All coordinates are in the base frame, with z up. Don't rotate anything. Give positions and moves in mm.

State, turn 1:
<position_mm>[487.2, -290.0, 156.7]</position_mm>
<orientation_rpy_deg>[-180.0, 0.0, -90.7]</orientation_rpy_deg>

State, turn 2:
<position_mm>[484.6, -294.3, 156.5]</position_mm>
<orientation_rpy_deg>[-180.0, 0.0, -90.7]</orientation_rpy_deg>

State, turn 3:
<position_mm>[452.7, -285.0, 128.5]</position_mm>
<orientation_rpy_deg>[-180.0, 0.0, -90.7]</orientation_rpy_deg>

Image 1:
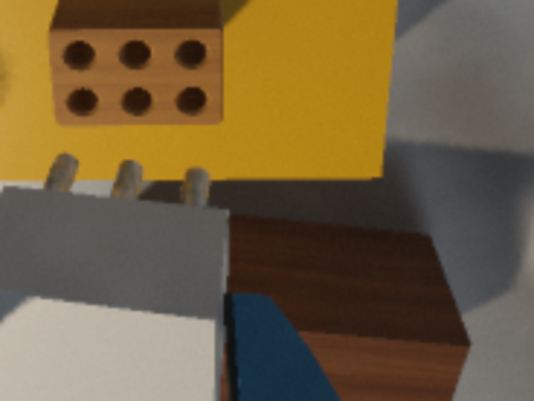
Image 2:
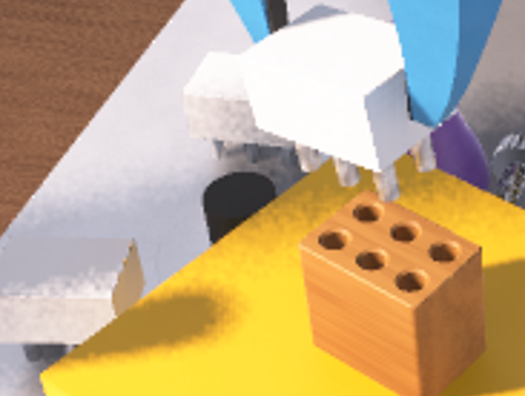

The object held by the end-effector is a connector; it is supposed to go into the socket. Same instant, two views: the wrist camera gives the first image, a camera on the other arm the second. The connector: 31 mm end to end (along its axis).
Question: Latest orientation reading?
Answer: [-180.0, 0.0, -90.7]
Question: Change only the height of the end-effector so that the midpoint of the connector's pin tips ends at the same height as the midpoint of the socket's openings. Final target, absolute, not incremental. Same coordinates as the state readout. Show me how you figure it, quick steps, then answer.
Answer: Now at [452.7, -285.0, 128.5]
Move by [0.0, 0.0, -27.8]
x: 452.7 + 0.0 = 452.7
y: -285.0 + 0.0 = -285.0
z: 128.5 - 27.8 = 100.7
Final answer: [452.7, -285.0, 100.7]
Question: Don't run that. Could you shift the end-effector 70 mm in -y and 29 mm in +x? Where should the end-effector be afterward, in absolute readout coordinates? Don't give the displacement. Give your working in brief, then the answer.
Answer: Now at [452.7, -285.0, 128.5]
Move by [29.0, -70.0, 0.0]
x: 452.7 + 29.0 = 481.7
y: -285.0 - 70.0 = -355.0
z: 128.5 + 0.0 = 128.5
Final answer: [481.7, -355.0, 128.5]
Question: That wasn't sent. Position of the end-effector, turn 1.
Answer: [487.2, -290.0, 156.7]
